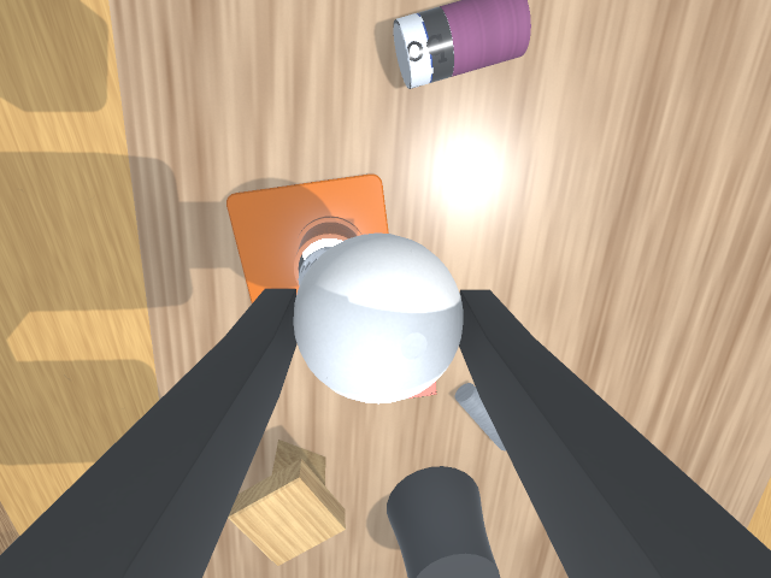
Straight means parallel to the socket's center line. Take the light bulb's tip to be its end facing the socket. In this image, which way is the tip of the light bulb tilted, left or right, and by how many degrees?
Left, 15 degrees
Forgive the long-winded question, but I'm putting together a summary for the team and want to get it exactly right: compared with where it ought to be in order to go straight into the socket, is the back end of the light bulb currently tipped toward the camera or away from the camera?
Toward
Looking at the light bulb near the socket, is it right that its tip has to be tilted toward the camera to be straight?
Yes
